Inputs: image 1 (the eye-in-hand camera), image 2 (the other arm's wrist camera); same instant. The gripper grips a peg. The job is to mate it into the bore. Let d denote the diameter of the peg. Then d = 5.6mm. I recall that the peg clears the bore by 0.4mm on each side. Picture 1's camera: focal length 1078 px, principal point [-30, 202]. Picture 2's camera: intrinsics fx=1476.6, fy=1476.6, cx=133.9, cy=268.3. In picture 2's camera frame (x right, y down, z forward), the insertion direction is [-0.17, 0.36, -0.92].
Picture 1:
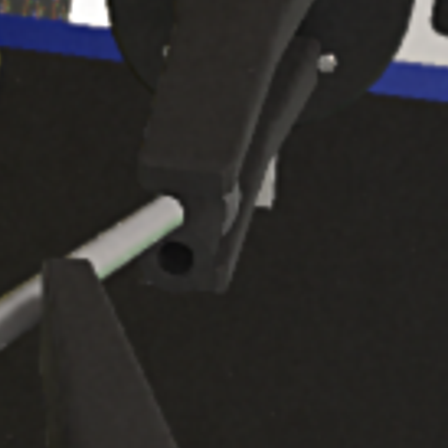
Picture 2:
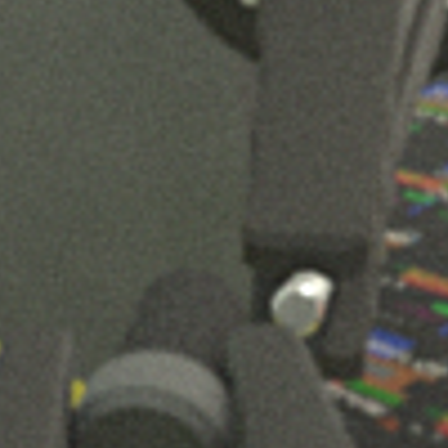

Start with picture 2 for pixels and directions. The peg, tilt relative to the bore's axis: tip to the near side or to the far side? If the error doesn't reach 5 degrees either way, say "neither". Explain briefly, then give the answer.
Tip at [297, 310]
50 mm back along its center line: [308, 289]
If it were straight, that would be at [320, 174]
The difference has a component of 106.9 px to the far side
At about 6.53 px/mm, that's 106.9 / 6.53 = 16.4 mm
Its tail end leans asin(16.4 / 50) = 19° that way, so its tip points to the near side
So: near side
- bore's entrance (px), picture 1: [174, 259]
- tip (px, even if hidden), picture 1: [168, 211]
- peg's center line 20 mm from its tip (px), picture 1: [103, 254]
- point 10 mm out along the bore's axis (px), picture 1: [164, 284]
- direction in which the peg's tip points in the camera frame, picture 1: [0.62, -0.32, 0.72]
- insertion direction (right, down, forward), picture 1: [0.32, -0.35, 0.88]
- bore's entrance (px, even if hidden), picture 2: [191, 321]
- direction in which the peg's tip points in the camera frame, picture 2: [-0.14, 0.03, -0.99]
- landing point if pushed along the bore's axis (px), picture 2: [294, 332]
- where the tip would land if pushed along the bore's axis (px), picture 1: [174, 198]
